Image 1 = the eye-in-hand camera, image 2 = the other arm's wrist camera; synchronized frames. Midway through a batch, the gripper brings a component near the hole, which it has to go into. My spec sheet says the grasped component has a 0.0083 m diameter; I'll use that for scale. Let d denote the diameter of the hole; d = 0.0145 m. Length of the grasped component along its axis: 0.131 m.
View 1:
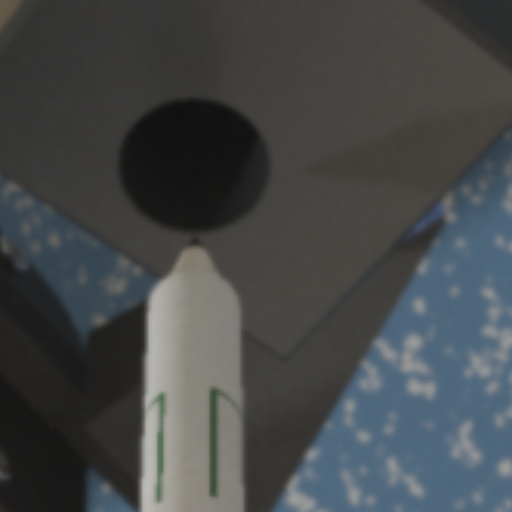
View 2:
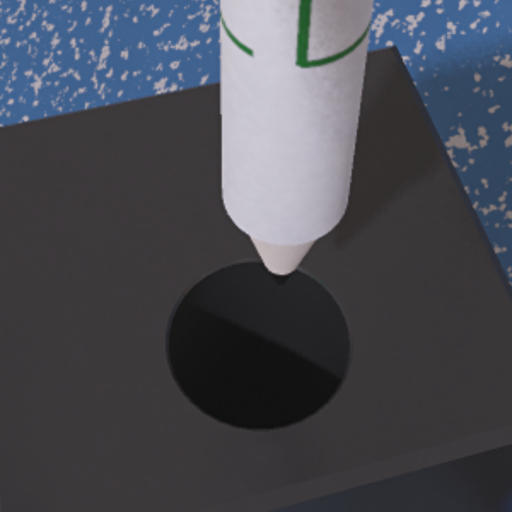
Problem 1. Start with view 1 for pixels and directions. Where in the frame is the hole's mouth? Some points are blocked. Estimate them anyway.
[194, 168]

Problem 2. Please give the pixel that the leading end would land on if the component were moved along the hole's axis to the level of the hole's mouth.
[195, 182]

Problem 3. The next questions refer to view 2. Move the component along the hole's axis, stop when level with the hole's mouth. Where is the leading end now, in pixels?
[275, 349]

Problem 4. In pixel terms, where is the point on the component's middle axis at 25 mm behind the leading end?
[293, 54]

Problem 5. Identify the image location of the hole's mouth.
[259, 339]

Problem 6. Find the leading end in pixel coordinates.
[280, 279]

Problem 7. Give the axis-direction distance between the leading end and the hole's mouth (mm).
10.7 mm

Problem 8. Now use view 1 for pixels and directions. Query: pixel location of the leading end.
[195, 241]

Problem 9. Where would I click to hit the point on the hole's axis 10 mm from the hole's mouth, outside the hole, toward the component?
[193, 223]

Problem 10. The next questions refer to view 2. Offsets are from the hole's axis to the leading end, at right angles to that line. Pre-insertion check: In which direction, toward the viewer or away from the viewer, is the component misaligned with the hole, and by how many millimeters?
Toward the viewer, 0.8 mm
